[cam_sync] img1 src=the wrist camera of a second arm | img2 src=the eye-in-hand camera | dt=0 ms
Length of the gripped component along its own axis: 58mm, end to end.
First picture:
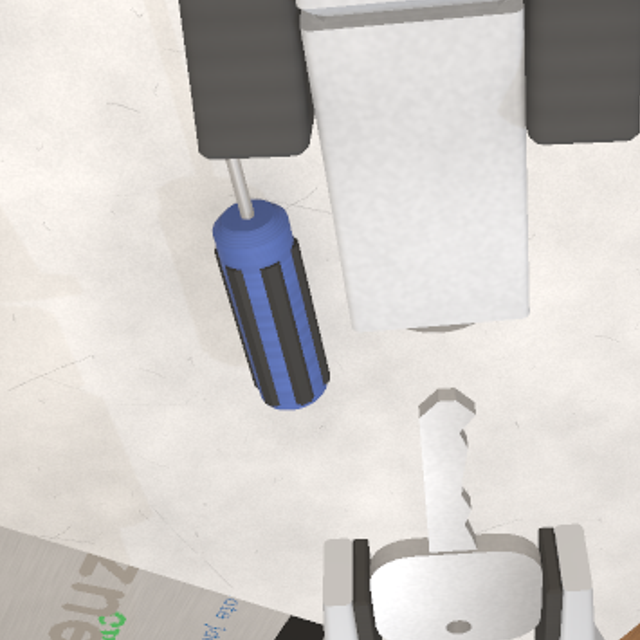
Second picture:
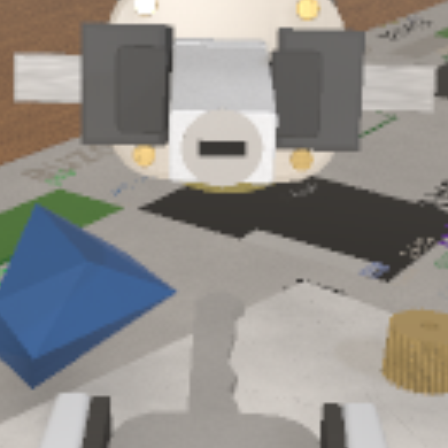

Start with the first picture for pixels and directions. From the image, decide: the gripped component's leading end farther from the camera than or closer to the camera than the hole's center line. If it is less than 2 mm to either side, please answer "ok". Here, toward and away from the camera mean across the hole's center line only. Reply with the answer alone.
farther
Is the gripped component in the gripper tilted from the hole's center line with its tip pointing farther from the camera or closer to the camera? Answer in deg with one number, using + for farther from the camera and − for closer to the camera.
0
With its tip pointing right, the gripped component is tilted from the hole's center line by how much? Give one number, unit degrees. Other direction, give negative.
2
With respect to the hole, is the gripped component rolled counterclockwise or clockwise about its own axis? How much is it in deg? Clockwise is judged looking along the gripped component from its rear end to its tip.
0°
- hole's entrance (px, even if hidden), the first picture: [437, 284]
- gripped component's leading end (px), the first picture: [446, 394]
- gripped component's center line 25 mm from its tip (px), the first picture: [452, 512]
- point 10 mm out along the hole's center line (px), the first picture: [444, 352]
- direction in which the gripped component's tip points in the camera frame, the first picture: [-0.05, -0.71, -0.70]
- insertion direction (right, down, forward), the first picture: [-0.08, -0.71, -0.70]
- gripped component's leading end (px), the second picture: [220, 298]
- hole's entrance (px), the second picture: [222, 148]
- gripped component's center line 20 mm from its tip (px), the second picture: [217, 369]
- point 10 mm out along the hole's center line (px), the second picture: [223, 173]
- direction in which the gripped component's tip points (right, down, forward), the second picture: [0.01, -0.54, 0.84]
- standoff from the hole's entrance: 30 mm
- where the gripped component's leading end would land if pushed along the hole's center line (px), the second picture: [217, 212]
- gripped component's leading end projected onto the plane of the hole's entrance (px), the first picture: [429, 211]
